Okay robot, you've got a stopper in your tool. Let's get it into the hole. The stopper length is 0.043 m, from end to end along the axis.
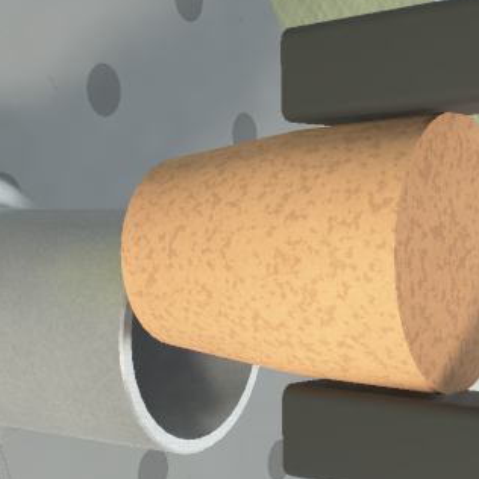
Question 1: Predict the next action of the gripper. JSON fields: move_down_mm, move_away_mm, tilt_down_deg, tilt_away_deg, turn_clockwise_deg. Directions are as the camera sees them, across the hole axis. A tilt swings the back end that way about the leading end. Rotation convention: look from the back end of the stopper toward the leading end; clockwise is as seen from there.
{"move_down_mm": 11.9, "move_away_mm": 10.5, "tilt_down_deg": 1, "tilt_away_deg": 0, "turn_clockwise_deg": 0}

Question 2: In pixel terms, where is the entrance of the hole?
(199, 330)

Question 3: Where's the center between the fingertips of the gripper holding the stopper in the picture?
(314, 252)

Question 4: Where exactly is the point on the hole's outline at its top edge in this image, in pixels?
(204, 222)

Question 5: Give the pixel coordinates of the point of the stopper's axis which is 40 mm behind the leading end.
(432, 253)

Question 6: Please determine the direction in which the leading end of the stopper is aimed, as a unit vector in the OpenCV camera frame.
[-0.78, -0.02, 0.62]

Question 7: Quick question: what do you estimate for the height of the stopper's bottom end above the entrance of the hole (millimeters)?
3.3 mm

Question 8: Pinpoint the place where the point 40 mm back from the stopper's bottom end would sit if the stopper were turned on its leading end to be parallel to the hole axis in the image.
(433, 258)

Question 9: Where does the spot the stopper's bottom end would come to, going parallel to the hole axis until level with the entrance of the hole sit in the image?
(162, 251)

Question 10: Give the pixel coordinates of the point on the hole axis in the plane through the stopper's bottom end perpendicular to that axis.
(216, 332)
